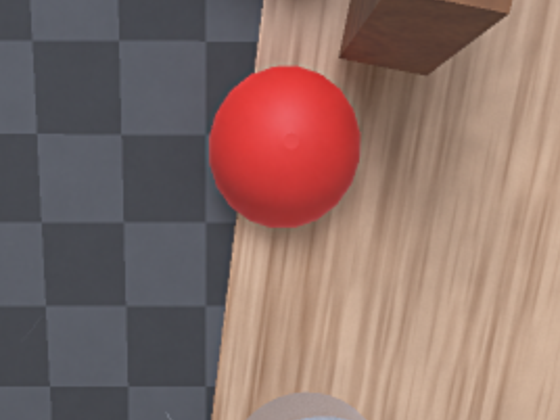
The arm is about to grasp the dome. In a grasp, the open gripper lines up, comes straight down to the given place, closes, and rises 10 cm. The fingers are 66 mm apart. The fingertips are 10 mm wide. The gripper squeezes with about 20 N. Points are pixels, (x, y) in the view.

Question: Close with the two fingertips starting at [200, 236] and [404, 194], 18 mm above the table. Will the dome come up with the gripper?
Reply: No.
